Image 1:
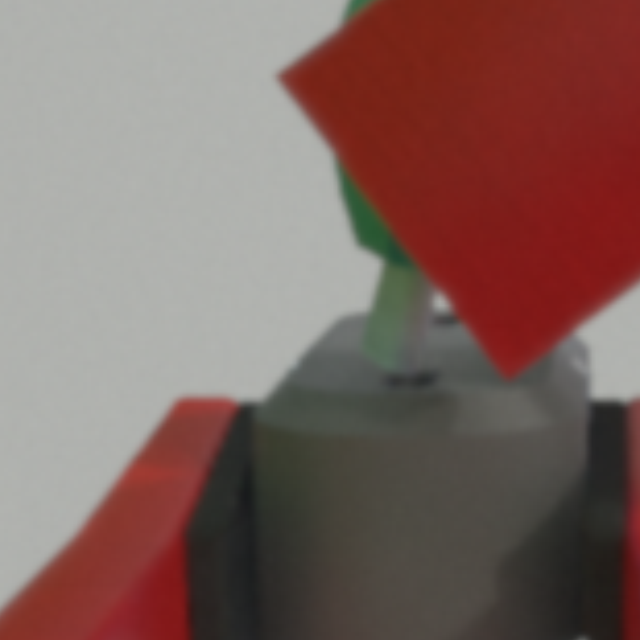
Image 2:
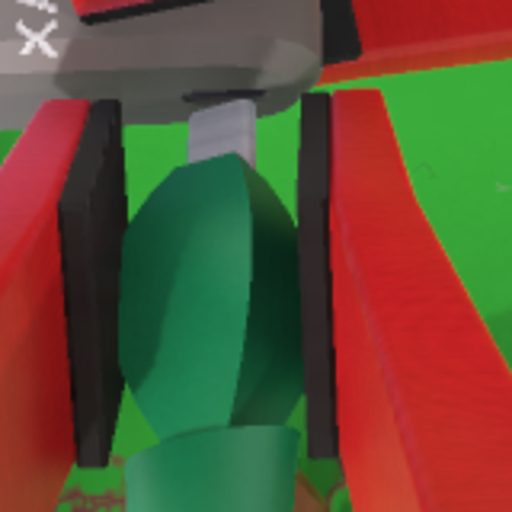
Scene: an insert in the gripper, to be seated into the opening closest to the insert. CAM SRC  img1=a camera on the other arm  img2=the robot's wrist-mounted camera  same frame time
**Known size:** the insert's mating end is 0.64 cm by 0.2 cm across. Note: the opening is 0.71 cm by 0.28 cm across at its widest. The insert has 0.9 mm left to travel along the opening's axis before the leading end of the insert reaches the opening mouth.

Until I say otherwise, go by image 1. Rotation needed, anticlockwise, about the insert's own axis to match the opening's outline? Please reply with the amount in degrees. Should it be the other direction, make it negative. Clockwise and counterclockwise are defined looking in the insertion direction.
-25

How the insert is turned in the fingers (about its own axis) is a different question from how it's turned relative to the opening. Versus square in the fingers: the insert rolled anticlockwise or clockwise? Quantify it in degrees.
anticlockwise, 25°

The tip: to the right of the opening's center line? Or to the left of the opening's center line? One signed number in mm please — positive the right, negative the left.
-1

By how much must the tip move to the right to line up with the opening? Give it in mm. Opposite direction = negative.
1

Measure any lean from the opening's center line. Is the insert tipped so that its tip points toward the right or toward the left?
Its tip points toward the left.

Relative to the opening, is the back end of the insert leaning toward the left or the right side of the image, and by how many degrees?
Toward the right side, 15 degrees

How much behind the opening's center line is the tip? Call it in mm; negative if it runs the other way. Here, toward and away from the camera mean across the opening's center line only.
1

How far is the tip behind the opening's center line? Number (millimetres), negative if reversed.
1
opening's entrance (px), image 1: x=410, y=377
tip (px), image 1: x=387, y=362
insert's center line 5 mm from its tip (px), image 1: x=408, y=282
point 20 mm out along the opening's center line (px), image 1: x=407, y=45
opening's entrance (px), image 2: x=226, y=96
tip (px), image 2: x=222, y=111
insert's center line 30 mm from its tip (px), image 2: x=211, y=441
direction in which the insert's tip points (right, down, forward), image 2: [-0.02, -0.79, 0.61]
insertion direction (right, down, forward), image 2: [-0.04, -0.92, 0.39]
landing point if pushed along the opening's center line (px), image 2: x=222, y=101
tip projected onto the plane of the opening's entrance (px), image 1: x=387, y=376
